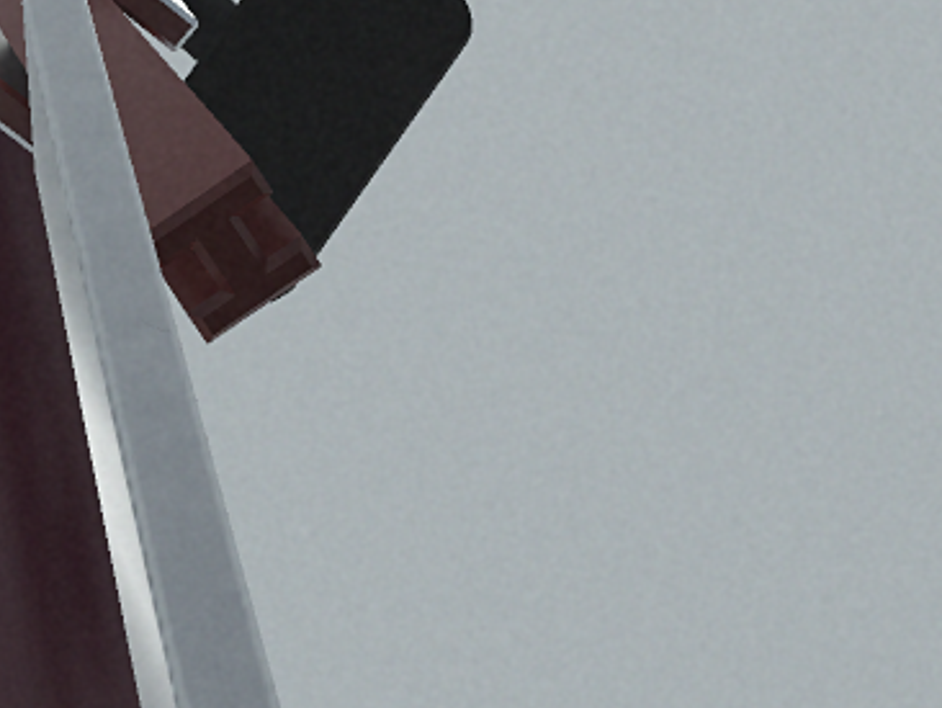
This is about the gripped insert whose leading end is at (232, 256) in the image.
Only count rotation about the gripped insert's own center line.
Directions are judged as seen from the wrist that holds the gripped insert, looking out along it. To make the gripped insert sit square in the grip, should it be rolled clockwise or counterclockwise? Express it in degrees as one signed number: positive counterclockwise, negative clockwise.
-17

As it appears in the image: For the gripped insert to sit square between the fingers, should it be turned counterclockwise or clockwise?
Counterclockwise

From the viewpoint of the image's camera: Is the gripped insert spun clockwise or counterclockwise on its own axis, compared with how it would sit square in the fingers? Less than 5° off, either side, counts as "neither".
Clockwise
